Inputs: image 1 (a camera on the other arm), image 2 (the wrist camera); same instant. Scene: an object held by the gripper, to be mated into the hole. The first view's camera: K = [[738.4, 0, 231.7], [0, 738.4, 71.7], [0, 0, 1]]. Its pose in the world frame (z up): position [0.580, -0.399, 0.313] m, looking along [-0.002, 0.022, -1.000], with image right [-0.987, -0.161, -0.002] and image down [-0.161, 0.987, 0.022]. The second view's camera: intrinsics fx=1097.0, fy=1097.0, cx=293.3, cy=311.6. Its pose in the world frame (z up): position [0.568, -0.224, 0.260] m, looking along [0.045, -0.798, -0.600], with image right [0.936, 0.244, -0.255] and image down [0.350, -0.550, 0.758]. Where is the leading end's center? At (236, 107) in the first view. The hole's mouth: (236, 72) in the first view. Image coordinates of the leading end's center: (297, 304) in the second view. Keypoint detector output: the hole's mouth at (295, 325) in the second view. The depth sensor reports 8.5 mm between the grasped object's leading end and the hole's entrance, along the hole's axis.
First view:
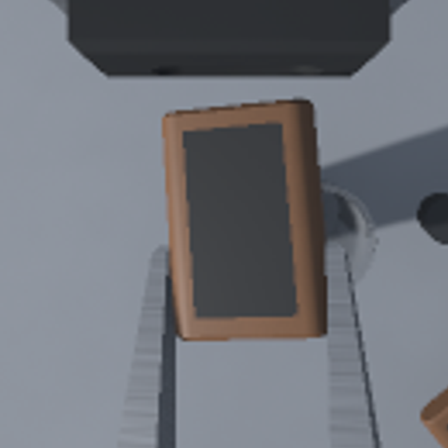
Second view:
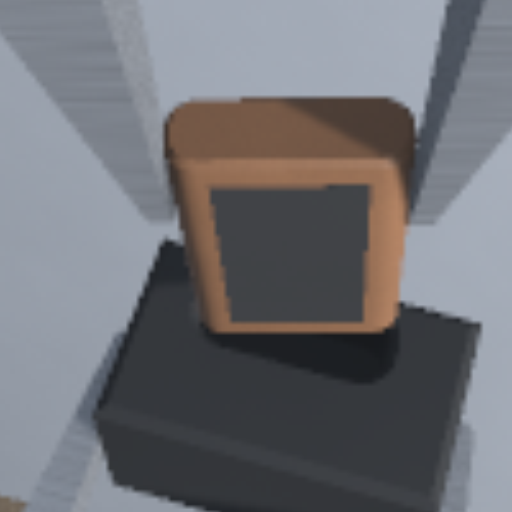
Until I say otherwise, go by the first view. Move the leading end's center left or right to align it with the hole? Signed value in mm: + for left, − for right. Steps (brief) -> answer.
Leading end at (236, 107), hole at (236, 72)
Gap along the axis ≈ 8.5 mm
Pushed straight in, it lands at (236, 72)
Its miss has a component of 0.1 px left
Scale that way ≈ 4.13 px/mm
Offset = 0.1 / 4.13 = 0.0 mm
So: 0.0

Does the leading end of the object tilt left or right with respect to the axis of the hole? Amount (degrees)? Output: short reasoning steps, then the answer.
Leading end at (236, 107)
50 mm back along its center line: (253, 322)
If it were straight, that would be at (236, 323)
The difference has a component of 16.5 px right
At about 4.34 px/mm, that's 16.5 / 4.34 = 3.8 mm
Its tail end leans asin(3.8 / 50) = 4° that way, so its leading end points left
So: left, 4 degrees

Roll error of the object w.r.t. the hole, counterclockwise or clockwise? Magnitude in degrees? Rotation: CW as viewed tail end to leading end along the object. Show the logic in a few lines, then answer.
Across its leading end, its midline runs from (168, 114) to (308, 99)
Matched to the hole, that would run from (164, 112) to (308, 101)
So it's rolled about 15° counterclockwise
So: counterclockwise, 15 degrees
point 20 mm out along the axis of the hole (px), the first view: (236, 155)
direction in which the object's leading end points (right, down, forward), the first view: [-0.08, -0.99, 0.15]
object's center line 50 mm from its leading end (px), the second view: (289, 139)
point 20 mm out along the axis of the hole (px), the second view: (300, 275)
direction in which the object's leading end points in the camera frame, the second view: [0.03, 0.48, 0.88]
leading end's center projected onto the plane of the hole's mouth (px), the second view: (295, 325)
